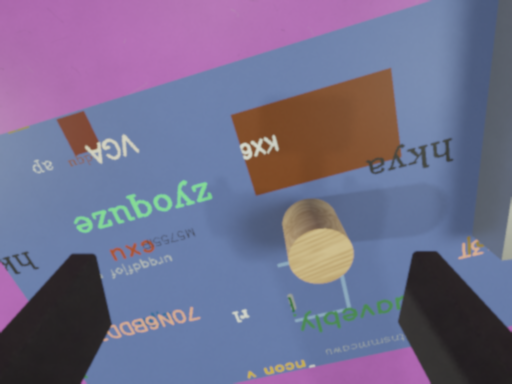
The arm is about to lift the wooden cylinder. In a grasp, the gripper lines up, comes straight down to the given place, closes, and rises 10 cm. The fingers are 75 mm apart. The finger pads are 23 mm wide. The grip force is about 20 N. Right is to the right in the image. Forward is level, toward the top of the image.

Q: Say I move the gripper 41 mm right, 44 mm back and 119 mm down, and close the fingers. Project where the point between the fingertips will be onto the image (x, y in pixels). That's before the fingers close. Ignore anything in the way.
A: (318, 221)

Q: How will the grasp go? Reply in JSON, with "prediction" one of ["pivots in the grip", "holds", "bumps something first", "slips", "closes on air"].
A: {"prediction": "holds"}
